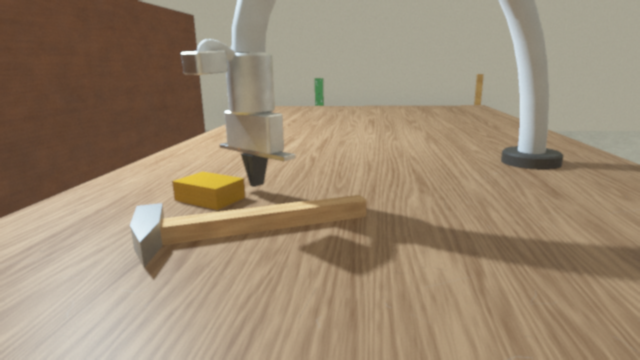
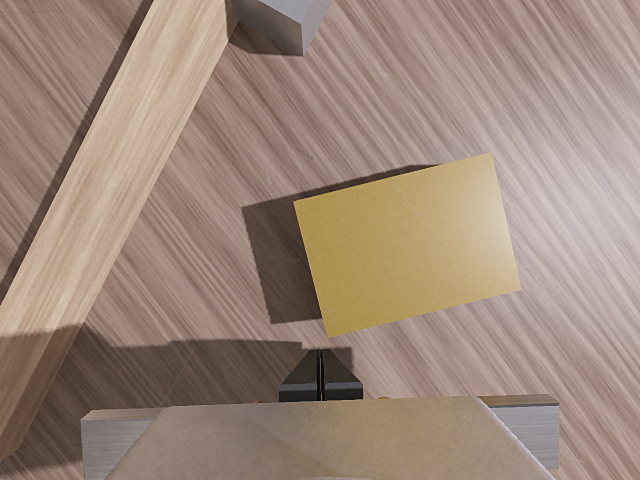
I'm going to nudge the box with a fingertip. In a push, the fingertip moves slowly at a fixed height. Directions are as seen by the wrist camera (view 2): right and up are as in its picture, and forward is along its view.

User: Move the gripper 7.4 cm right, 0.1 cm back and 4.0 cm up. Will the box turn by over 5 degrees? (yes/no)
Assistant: yes

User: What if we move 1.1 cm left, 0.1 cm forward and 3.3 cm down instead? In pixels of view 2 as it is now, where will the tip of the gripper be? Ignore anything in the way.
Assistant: [293, 448]

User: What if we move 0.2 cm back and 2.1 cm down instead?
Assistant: [320, 422]
